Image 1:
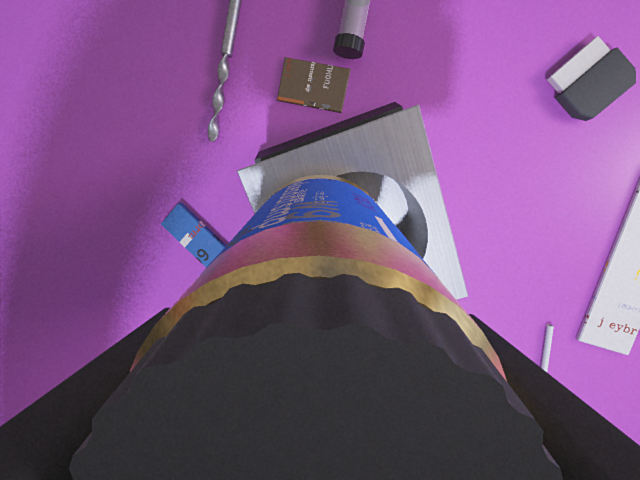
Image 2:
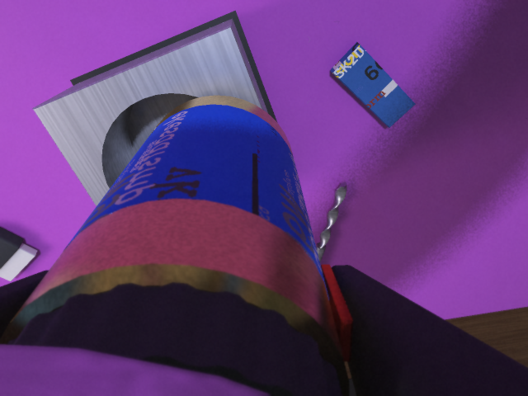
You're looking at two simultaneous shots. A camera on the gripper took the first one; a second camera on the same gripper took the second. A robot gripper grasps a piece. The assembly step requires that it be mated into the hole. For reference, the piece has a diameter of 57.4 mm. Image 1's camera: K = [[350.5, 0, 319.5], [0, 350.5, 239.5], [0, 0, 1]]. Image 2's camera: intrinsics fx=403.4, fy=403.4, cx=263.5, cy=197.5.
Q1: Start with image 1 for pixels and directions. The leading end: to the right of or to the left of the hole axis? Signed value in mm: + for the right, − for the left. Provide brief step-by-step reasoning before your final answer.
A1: Leading end at [320, 240], hole at [359, 240]
Gap along the axis ≈ 1.2 mm
Pushed straight in, it lands at [320, 240]
Its miss has a component of 38.4 px to the left
Scale that way ≈ 2.29 px/mm
Offset = 38.4 / 2.29 = 16.8 mm
Answer: -16.8
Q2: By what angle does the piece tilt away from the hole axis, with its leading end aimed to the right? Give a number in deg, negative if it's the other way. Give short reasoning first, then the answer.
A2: Leading end at [320, 240]
50 mm back along its center line: [319, 288]
If it were straight, that would be at [313, 288]
The difference has a component of 6.5 px to the right
At about 3.35 px/mm, that's 6.5 / 3.35 = 1.9 mm
Its tail end leans asin(1.9 / 50) = 2° that way, so its leading end points to the left
Answer: -2
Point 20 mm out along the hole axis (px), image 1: [362, 254]
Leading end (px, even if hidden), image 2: [221, 167]
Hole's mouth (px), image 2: [178, 168]
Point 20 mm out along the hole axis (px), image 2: [171, 190]
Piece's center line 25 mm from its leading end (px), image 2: [215, 195]
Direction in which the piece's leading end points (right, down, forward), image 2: [-0.02, -0.45, 0.89]
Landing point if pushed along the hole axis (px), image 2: [221, 166]
